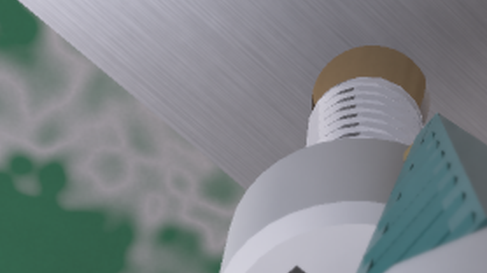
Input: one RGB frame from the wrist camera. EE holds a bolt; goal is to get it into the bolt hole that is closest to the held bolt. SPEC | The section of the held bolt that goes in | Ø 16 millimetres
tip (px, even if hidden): [366, 127]
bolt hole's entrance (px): [370, 102]
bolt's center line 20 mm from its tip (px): [363, 203]
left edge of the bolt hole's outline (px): [312, 110]
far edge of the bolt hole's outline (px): [378, 155]
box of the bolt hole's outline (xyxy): [311, 45, 429, 156]
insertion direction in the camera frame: [0.01, -0.38, 0.92]
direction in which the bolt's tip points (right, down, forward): [0.07, -0.48, 0.87]
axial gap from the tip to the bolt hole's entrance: 12 mm
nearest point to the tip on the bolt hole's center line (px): [375, 133]
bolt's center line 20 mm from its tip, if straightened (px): [374, 187]
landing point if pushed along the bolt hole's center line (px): [362, 96]
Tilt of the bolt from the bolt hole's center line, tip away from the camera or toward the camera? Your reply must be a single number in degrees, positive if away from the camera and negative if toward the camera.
-6
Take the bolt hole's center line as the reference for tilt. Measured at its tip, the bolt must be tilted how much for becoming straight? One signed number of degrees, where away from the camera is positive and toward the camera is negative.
+6°
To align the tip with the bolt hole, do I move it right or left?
right
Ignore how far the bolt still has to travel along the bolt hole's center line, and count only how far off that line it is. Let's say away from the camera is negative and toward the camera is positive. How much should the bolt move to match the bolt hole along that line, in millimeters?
-1 mm
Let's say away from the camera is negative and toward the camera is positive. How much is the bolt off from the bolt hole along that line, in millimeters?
+1 mm
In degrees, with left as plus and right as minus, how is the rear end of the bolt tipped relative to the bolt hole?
+4°
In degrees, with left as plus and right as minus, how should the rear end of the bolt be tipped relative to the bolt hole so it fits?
-4°
